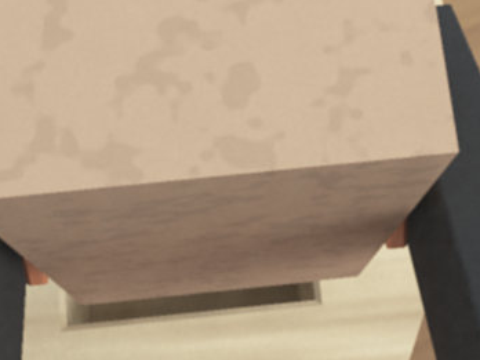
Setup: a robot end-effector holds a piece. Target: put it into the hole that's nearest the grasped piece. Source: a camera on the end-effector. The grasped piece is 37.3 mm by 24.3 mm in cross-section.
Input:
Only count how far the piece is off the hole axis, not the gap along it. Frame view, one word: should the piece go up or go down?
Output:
down
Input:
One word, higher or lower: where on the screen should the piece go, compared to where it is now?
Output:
lower
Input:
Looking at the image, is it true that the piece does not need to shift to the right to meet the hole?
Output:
Yes
